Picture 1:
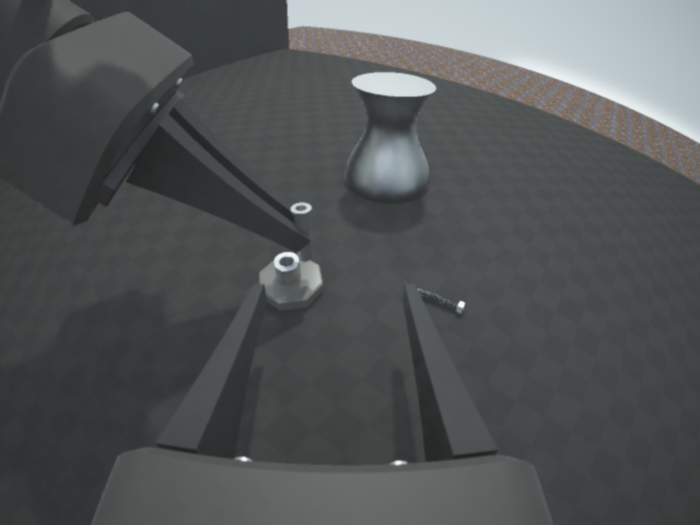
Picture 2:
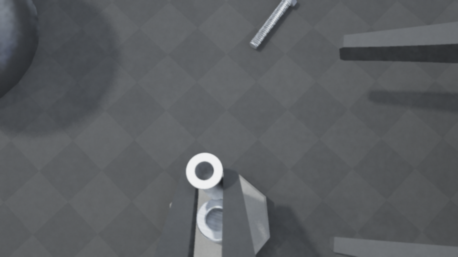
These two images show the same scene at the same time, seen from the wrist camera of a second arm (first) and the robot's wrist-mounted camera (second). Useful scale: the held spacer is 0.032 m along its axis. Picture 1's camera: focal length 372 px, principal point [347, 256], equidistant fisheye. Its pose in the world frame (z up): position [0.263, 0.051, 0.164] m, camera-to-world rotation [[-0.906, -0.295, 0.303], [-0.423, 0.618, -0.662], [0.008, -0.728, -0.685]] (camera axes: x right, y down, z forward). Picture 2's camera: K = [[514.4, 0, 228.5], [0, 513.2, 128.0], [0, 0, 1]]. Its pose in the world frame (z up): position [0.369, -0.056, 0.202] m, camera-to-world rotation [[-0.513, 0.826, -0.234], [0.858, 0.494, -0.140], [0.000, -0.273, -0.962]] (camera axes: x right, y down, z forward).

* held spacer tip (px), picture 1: [304, 257]
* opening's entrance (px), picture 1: [286, 261]
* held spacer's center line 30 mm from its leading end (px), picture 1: [301, 211]
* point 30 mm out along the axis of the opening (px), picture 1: [280, 218]
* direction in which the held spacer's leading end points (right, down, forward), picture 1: [0.00, 0.79, 0.62]
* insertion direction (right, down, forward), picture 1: [-0.01, 0.73, 0.69]
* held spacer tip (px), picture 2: [216, 188]
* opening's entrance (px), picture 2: [217, 219]
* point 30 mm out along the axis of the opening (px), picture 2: [214, 208]
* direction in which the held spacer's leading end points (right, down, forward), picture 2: [0.09, 0.28, 0.96]
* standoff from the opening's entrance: 2 mm
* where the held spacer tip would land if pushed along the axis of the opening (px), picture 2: [216, 189]
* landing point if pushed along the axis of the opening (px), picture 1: [305, 259]
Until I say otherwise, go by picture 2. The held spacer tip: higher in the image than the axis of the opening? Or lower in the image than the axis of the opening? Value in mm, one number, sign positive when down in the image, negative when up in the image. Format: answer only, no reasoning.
-11
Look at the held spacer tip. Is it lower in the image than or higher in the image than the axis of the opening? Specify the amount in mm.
higher, 11 mm
